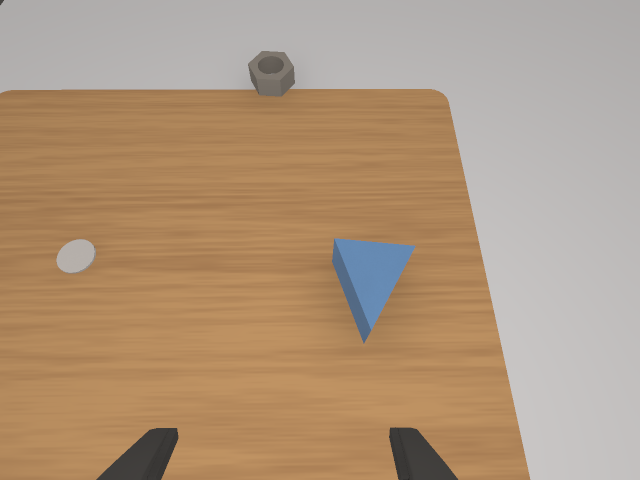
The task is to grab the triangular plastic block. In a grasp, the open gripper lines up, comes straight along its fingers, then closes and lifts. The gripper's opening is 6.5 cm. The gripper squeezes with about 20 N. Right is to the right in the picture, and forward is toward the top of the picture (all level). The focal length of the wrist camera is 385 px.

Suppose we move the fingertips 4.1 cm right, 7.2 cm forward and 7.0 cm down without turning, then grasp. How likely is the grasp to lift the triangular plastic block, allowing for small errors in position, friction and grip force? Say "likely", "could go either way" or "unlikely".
likely

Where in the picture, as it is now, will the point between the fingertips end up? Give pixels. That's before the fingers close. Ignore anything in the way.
(373, 286)

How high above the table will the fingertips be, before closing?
2.9 cm
